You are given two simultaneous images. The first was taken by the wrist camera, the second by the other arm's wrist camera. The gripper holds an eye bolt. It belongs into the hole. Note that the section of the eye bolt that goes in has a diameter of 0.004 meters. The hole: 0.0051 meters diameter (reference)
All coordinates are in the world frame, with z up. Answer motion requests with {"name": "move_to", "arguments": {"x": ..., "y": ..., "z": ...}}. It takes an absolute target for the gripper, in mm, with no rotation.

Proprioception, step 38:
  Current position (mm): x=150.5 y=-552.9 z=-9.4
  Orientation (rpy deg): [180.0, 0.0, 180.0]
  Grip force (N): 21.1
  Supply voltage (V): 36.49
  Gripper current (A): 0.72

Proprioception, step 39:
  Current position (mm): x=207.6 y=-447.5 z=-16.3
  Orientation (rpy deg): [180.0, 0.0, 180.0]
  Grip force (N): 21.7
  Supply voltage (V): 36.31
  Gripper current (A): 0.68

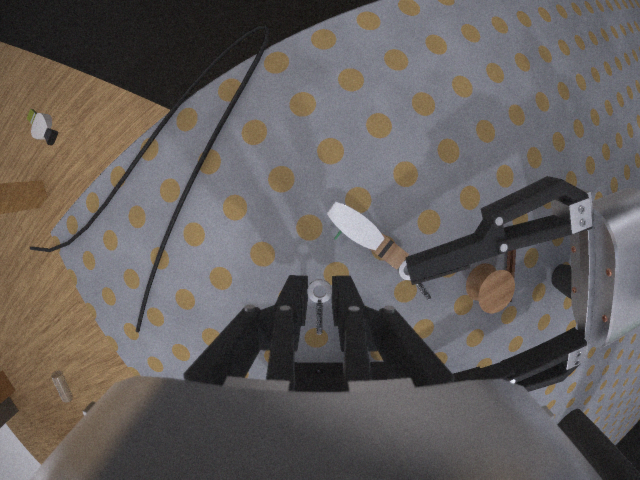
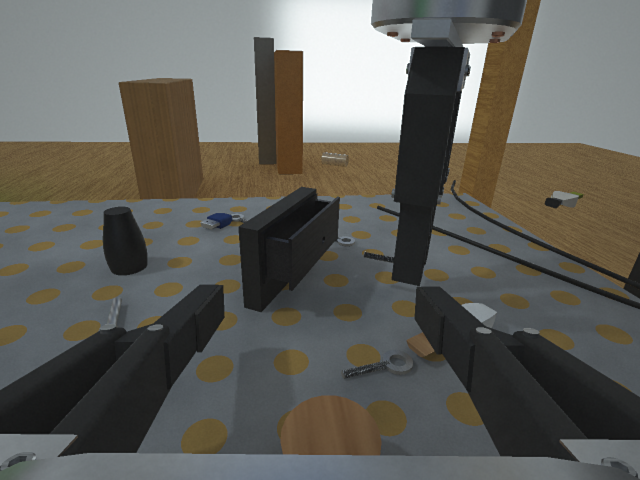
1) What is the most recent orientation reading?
[180.0, 0.0, 180.0]
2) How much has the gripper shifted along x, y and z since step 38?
x=57.1 y=105.4 z=-6.9
